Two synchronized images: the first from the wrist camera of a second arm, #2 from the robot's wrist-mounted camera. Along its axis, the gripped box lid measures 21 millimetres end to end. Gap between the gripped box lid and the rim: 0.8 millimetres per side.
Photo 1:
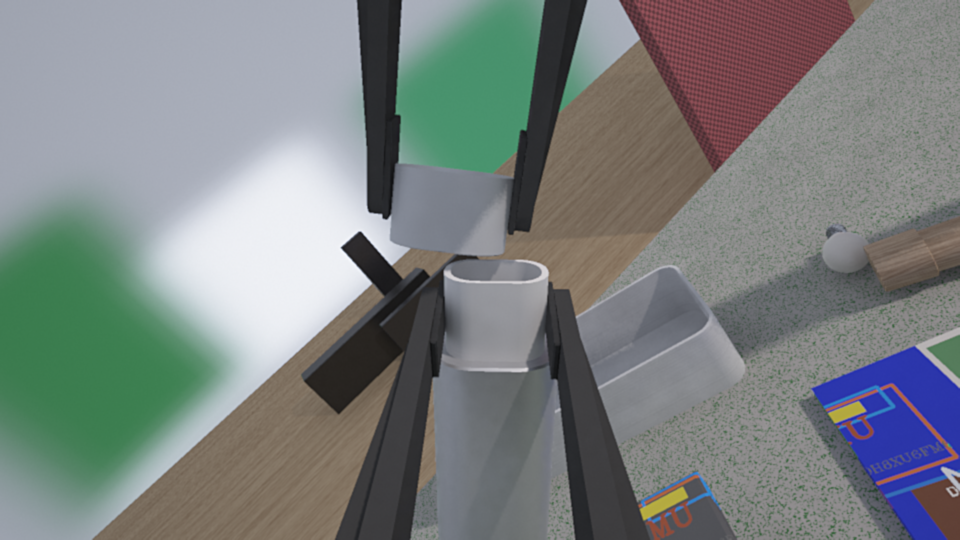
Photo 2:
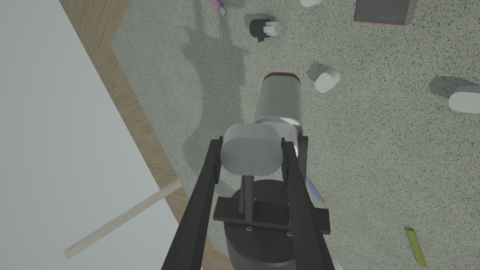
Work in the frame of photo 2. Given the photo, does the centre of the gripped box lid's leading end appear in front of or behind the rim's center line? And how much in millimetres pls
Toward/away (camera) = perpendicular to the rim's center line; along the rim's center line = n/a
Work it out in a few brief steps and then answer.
Photo 2: leading end at (251, 140), rim at (274, 152)
Photo 1: leading end at (447, 245), rim at (496, 270)
Let g be the gap along the axis, d the offset away from photo 2's camera, and s the offset to the right in photo 2
s ≈ -14.6 mm
In photo 2 it looks -5.6 mm out along the axis: 0.58 g + 0.81 d + 0.06 s = -5.6
In photo 1 it looks 6.9 mm out along the axis: 0.93 g - 0.36 d - 0.03 s = 6.9
Solving: g = 3.7 mm, d = -8.5 mm
So: In front, 8.5 mm
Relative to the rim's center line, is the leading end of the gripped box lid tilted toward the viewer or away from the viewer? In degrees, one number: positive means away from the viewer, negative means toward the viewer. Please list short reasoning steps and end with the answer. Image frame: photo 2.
If it were straight, the gripped box lid would be seen about 34° from end-on
It's seen about 25° from end-on
Its tail end leans 34 - 25 = 9° toward the viewer, so its leading end points away from the viewer
So: 9
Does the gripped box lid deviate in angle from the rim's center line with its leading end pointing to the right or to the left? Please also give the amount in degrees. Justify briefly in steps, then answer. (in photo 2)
Leading end at (251, 140)
20 mm back along its center line: (251, 157)
If it were straight, that would be at (246, 161)
The difference has a component of 3.8 px to the right
At about 1.94 px/mm, that's 3.8 / 1.94 = 2.0 mm
Its tail end leans asin(2.0 / 20) = 6° that way, so its leading end points to the left
So: Left, 6°
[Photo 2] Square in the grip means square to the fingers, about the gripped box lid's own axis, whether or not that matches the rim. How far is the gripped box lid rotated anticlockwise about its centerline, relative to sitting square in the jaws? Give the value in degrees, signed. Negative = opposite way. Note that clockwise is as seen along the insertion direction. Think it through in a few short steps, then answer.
Across its leading end, its midline runs from (224, 139) to (279, 141)
Square in the fingers, that would run from (224, 139) to (279, 141)
So it's rolled about 0°
So: 0
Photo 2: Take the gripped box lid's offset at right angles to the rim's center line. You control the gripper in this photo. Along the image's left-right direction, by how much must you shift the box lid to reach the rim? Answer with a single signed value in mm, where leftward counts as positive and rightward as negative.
-14.6 mm
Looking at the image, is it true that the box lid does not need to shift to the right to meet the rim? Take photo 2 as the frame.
No
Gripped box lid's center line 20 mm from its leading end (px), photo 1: (454, 172)
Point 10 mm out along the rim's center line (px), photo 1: (496, 234)
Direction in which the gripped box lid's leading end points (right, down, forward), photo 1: [-0.12, 0.97, 0.23]
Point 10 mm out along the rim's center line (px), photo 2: (273, 162)
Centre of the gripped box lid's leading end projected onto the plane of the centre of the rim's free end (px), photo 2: (252, 137)
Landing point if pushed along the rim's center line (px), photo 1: (447, 257)
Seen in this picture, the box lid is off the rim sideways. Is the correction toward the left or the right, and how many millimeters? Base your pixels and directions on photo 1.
Toward the right, 13.2 mm
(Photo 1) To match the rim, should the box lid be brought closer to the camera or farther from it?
Closer
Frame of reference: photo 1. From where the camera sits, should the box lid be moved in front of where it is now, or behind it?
in front
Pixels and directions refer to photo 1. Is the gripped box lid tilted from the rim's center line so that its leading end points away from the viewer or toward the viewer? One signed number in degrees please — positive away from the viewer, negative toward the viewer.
-8
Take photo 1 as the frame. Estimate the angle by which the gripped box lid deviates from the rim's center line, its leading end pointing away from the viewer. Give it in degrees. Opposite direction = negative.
-8
